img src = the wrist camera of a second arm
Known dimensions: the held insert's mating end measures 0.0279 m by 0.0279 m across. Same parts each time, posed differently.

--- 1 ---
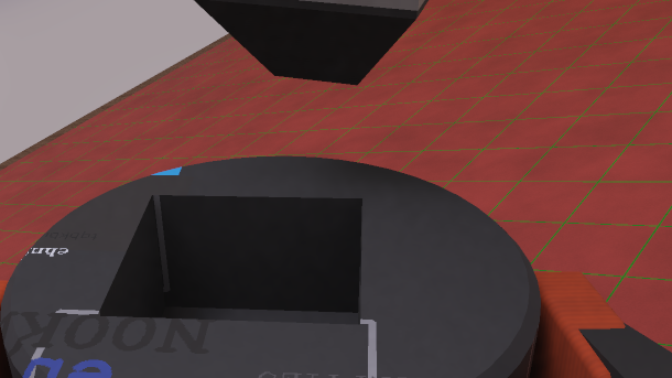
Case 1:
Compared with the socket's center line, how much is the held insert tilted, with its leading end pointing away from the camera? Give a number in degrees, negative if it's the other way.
0

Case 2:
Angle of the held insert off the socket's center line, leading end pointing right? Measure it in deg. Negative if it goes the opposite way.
-2

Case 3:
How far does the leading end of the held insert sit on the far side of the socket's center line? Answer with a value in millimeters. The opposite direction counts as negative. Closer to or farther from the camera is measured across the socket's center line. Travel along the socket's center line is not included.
24.8

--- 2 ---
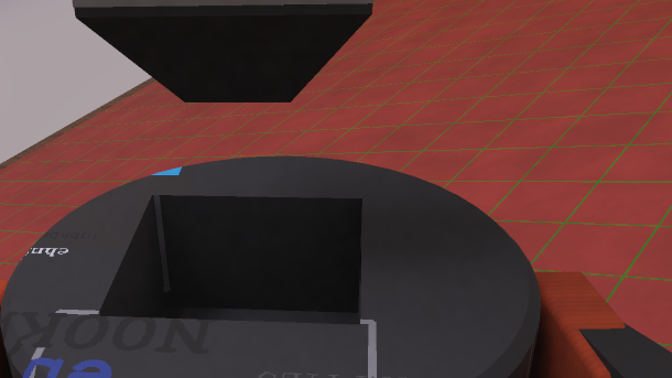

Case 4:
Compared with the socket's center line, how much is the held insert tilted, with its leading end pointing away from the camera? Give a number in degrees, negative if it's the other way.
0

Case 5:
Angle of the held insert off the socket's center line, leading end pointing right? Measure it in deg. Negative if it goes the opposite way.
0

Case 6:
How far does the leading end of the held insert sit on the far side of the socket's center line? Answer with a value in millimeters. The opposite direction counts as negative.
2.4

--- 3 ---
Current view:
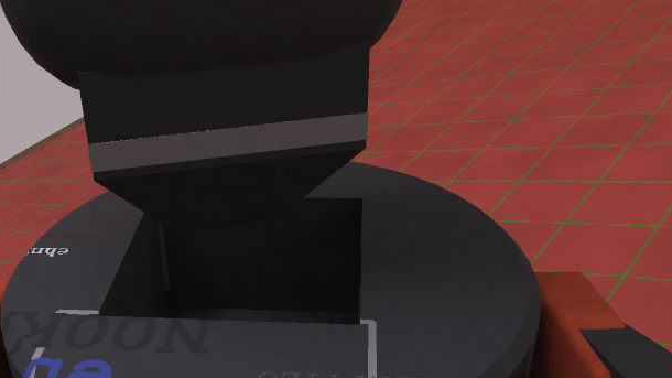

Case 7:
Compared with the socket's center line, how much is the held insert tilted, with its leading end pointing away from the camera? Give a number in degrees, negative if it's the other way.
0

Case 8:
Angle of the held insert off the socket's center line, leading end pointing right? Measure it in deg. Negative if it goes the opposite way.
0

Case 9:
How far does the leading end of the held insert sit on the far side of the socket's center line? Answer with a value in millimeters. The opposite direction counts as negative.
0.6

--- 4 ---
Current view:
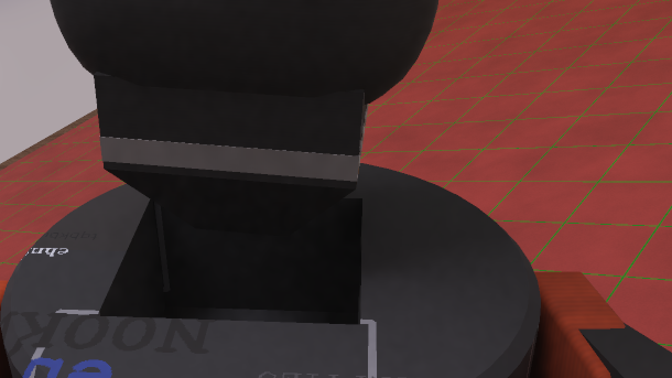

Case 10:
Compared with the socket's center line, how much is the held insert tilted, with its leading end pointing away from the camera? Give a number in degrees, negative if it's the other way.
1

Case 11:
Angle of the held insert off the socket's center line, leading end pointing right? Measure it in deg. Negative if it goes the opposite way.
-2

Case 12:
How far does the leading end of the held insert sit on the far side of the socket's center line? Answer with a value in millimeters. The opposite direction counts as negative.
5.9

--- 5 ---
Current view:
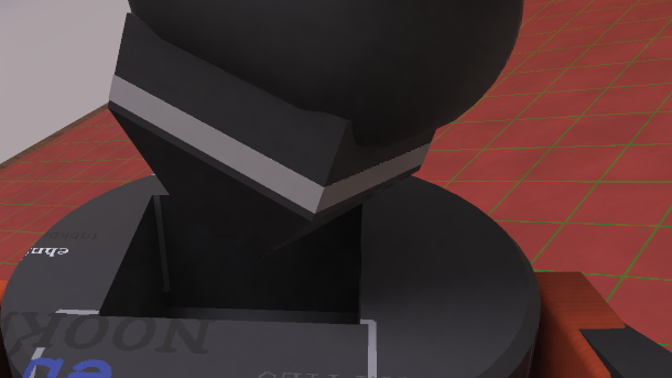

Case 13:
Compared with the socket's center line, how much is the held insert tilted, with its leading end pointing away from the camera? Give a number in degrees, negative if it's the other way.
-2

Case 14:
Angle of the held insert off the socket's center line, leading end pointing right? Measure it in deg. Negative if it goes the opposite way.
-18

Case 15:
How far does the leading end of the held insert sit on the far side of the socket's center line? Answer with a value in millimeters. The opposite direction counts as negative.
1.9

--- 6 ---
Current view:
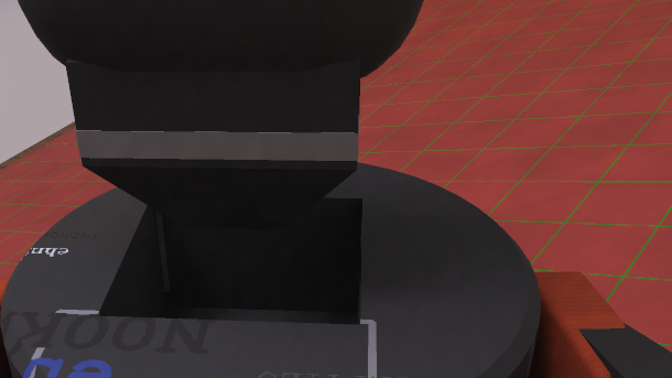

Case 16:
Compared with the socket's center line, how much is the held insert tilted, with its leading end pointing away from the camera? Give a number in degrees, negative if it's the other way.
0

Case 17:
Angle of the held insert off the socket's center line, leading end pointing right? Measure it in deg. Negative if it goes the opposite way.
0

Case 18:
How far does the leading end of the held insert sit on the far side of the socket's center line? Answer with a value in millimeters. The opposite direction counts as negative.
0.0

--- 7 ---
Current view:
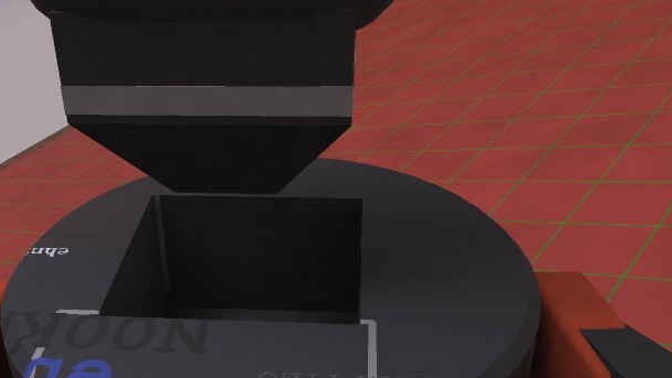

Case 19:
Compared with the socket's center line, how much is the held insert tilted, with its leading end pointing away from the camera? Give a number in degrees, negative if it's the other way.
0

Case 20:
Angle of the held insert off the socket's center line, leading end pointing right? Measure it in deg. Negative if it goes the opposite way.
0

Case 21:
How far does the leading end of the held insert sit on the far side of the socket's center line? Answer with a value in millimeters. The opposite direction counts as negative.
-0.3
